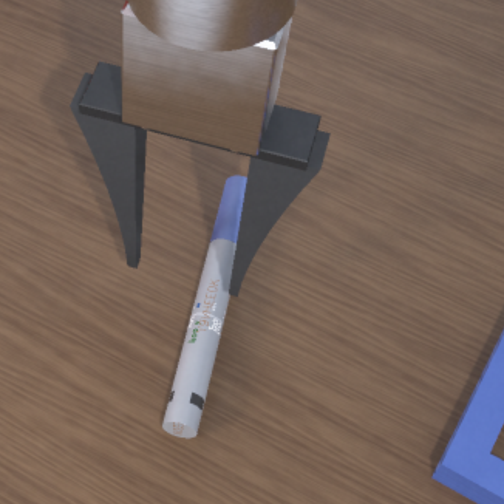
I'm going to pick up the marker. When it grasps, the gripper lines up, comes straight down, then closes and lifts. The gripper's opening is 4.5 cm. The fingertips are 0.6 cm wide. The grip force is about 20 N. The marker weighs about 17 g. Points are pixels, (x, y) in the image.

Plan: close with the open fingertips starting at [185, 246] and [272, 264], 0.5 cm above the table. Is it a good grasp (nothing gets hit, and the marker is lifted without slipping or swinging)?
Yes
